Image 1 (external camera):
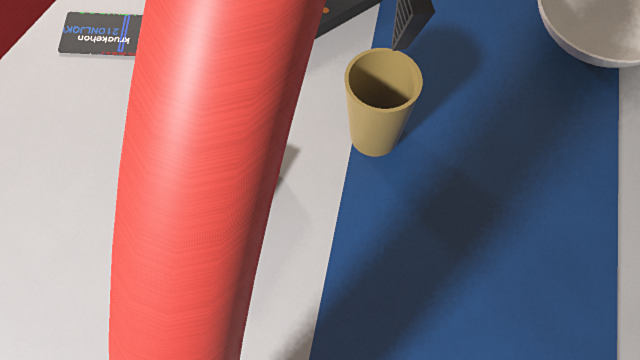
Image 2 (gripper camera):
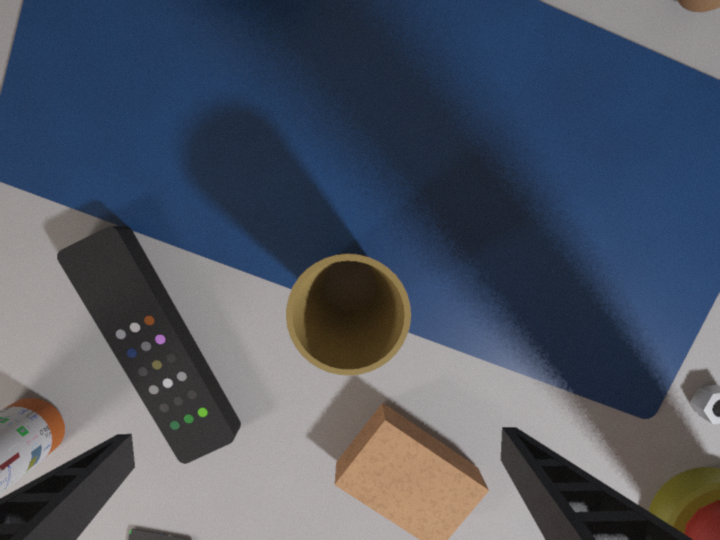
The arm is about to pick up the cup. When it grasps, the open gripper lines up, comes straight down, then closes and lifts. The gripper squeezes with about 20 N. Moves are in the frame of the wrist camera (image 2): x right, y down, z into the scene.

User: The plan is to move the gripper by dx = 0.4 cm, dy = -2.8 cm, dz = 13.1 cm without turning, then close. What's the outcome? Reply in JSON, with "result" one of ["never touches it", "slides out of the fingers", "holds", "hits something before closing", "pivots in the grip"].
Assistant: {"result": "holds"}
